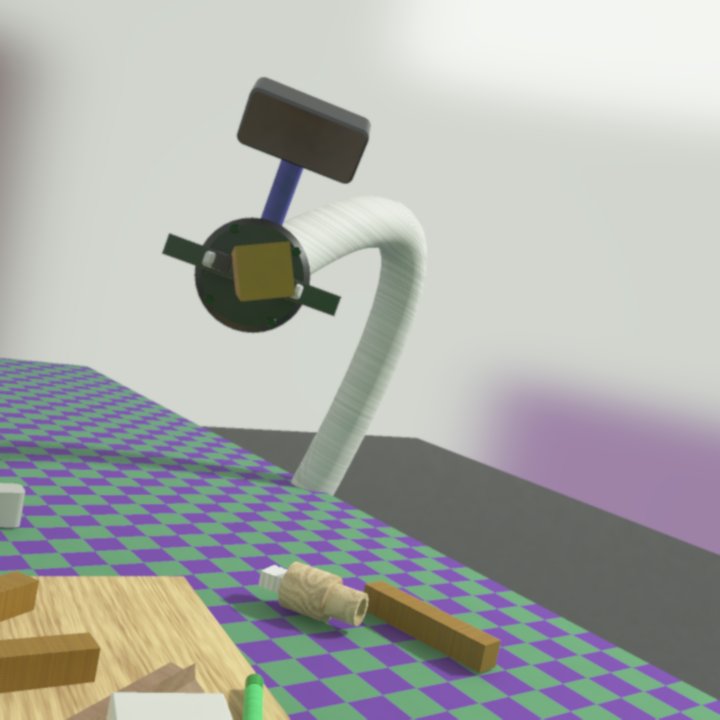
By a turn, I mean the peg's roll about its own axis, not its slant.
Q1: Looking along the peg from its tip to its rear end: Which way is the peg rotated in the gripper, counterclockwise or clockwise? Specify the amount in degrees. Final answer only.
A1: 26° counterclockwise
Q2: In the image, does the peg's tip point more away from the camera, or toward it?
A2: Toward
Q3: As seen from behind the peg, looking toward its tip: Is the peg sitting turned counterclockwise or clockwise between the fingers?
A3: Clockwise
